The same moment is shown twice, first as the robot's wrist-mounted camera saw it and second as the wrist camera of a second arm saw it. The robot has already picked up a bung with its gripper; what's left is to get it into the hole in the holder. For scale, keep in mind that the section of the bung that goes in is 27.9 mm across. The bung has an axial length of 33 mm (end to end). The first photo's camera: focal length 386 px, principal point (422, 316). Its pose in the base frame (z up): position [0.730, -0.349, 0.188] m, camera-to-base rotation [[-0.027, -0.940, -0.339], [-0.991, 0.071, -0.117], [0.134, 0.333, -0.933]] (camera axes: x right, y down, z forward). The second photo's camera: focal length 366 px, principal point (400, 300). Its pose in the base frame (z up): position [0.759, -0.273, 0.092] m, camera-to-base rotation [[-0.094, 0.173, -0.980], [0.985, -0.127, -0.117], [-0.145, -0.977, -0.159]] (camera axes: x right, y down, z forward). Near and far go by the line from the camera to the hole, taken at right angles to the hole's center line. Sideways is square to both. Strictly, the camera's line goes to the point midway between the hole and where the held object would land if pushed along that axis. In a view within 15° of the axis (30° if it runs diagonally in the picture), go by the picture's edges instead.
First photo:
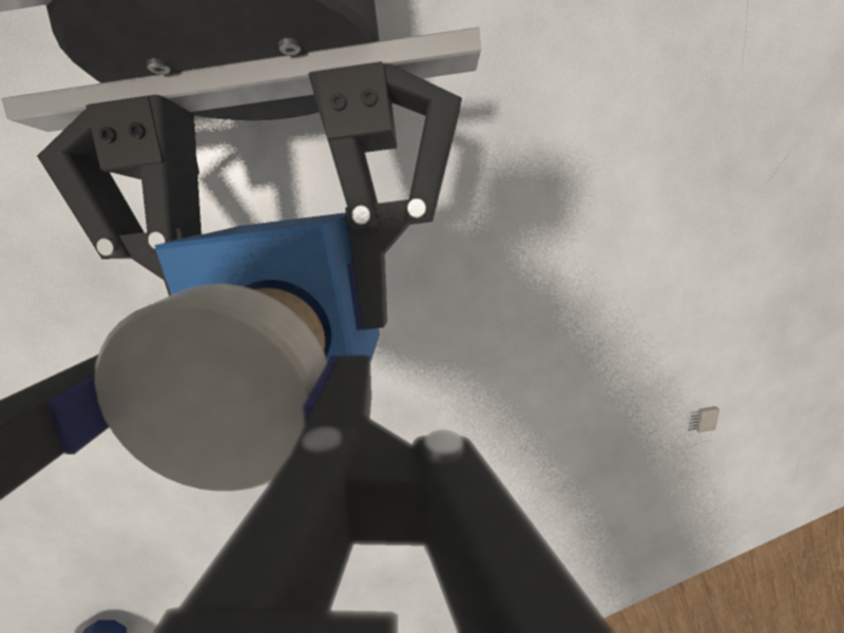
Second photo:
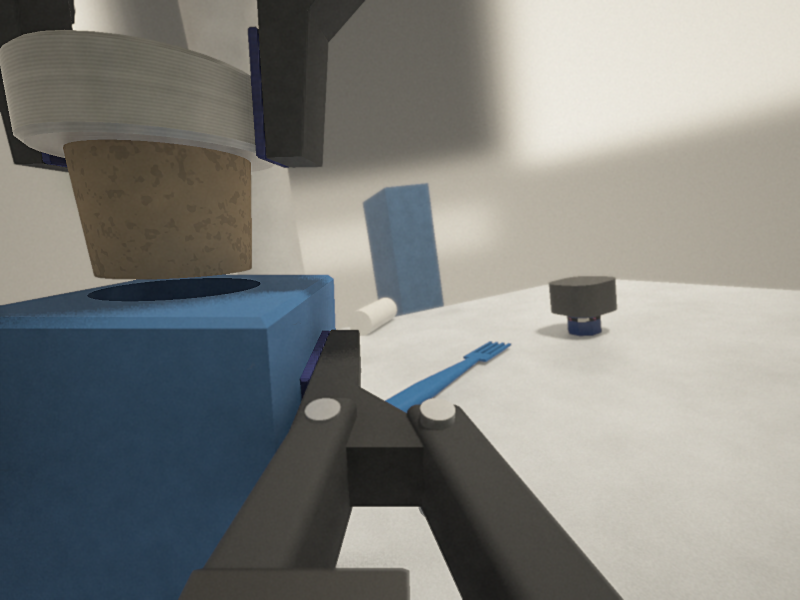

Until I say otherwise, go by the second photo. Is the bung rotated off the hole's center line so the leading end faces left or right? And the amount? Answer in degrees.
0 deg
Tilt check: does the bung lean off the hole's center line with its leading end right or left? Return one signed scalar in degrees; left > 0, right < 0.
0
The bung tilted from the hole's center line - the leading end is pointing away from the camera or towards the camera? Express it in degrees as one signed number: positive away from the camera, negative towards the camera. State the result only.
0
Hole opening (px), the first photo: (277, 332)
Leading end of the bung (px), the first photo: (274, 337)
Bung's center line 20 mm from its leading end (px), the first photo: (237, 373)
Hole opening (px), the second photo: (182, 287)
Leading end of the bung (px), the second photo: (180, 270)
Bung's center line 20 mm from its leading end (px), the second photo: (167, 162)
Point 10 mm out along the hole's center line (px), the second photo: (176, 235)
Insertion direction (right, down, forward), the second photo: [0.00, 0.98, 0.19]
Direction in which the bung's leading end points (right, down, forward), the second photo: [0.00, 0.98, 0.19]
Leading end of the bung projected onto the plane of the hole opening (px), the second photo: (182, 287)
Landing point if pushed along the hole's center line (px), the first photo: (278, 332)
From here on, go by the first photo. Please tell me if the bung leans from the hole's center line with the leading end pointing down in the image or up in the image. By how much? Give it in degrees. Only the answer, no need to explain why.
0 deg
